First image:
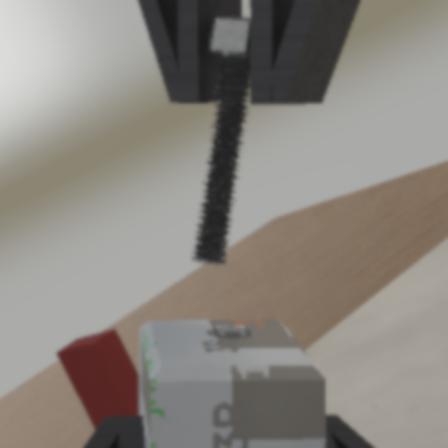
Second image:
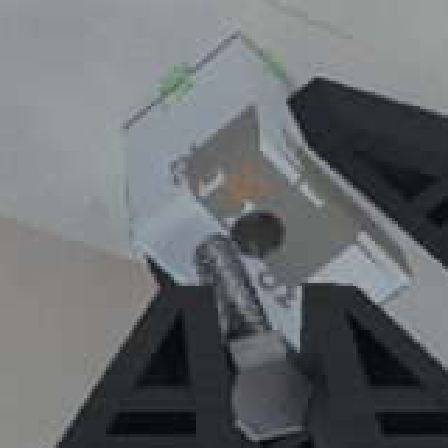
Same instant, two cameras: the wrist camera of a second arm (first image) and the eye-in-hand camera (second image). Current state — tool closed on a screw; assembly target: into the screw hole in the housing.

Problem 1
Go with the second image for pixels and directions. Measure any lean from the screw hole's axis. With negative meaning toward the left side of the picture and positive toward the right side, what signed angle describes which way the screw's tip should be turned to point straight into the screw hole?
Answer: +5°

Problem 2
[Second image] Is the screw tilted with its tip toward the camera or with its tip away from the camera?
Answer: It's tilted 8° with its tip away from the camera.

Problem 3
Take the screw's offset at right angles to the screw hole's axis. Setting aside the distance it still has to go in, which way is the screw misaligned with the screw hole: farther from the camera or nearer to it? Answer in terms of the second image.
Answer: Nearer

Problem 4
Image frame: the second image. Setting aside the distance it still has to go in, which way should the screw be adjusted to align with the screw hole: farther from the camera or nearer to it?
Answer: Farther

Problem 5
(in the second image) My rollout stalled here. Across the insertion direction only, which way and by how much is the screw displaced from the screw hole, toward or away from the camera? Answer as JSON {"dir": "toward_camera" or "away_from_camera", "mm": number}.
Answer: {"dir": "toward_camera", "mm": 3.4}

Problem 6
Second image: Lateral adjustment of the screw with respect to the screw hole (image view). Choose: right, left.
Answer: Right

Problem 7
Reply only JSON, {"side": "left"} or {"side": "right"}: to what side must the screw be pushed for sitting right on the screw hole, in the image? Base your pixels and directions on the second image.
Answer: {"side": "right"}

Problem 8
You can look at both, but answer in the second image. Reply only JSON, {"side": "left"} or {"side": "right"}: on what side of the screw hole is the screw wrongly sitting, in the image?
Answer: {"side": "left"}
